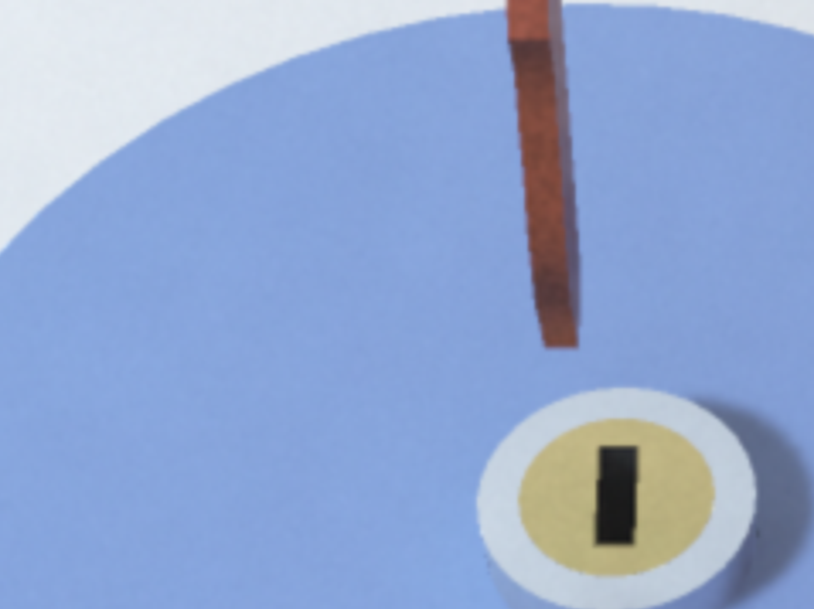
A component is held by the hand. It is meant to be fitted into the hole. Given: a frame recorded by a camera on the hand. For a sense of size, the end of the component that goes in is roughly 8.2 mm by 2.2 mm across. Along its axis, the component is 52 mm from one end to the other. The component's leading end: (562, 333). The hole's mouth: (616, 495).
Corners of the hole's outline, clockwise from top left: (598, 446), (639, 445), (635, 545), (593, 546)
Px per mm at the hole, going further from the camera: 11.1
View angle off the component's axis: 42°
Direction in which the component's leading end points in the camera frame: [-0.03, 0.63, 0.77]
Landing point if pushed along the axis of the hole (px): (585, 500)
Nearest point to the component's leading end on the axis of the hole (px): (596, 328)
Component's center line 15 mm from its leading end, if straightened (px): (538, 166)

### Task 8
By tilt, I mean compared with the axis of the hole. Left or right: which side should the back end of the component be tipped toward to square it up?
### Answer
Left

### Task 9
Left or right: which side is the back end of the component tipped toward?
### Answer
Right

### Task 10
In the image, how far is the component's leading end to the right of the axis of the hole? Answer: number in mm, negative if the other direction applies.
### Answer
-2

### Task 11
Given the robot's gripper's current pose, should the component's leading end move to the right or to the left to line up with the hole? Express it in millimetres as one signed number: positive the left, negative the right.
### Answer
-2
